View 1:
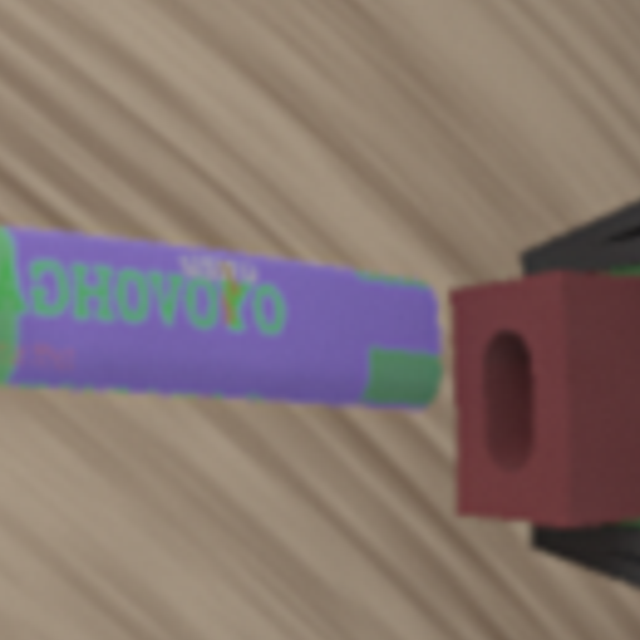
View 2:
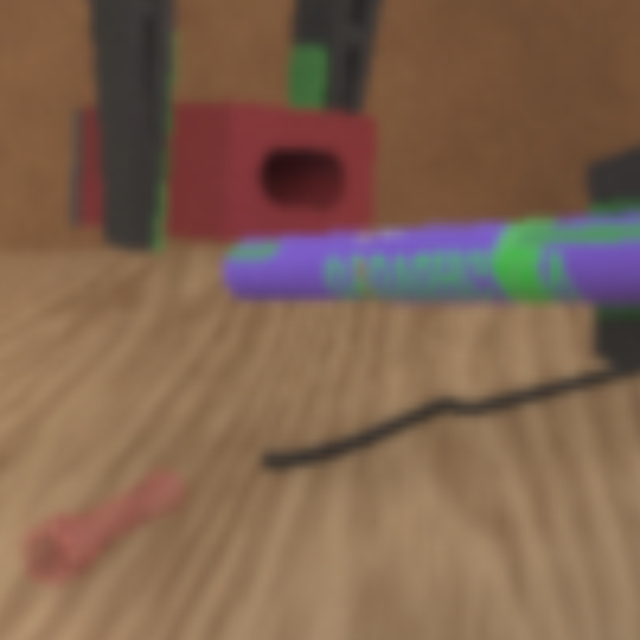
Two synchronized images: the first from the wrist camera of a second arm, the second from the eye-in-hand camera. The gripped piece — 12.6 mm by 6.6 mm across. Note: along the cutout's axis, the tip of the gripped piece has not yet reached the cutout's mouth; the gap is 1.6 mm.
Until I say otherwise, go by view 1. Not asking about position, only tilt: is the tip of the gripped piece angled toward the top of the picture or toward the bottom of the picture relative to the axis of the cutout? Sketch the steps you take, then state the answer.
Tip at [422, 345]
30 mm back along its center line: [184, 321]
If it were straight, that would be at [169, 346]
The difference has a component of 23.5 px toward the top of the picture
At about 11.79 px/mm, that's 23.5 / 11.79 = 2.0 mm
Its tail end leans asin(2.0 / 30) = 4° that way, so its tip points toward the bottom of the picture
Answer: down
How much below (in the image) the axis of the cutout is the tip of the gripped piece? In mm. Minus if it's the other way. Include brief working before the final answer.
Tip at [422, 345], cutout at [508, 400]
Gap along the axis ≈ 1.6 mm
Pushed straight in, it lands at [433, 345]
Its miss has a component of 56.1 px toward the top of the picture
Scale that way ≈ 10.78 px/mm
Offset = 56.1 / 10.78 = 5.2 mm
Answer: -5.2
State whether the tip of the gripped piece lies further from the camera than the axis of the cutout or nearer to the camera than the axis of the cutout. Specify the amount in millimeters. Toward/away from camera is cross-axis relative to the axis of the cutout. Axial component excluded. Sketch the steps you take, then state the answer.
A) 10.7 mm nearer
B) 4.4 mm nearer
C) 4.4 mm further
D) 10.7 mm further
View 1: tip at [422, 345], cutout at [508, 400]
View 2: tip at [267, 270], cutout at [304, 178]
Let g be the gap along the axis, d the offset away from view 1's camera, and s the offset downward in view 1
s ≈ -5.2 mm
In view 1 it looks 8.7 mm out along the axis: 0.7 g + 0.72 d + 0.02 s = 8.7
In view 2 it looks 10.3 mm across the axis (down is positive): 1.0 d + 0.07 s = 10.3
Solving: g = 1.6 mm, d = 10.7 mm
Answer: D
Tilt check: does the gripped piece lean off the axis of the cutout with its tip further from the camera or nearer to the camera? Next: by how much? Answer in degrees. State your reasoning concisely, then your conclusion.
Tip at [422, 345]
30 mm back along its center line: [184, 321]
If it were straight, that would be at [169, 346]
The difference has a component of 14.7 px nearer to the camera
At about 5.7 px/mm, that's 14.7 / 5.7 = 2.6 mm
Its tail end leans asin(2.6 / 30) = 5° that way, so its tip points further from the camera
Answer: 5 degrees further
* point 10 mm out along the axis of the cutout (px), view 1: [432, 402]
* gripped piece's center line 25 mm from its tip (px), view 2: [396, 266]
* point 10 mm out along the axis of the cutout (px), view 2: [356, 180]
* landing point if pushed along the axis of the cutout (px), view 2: [260, 269]
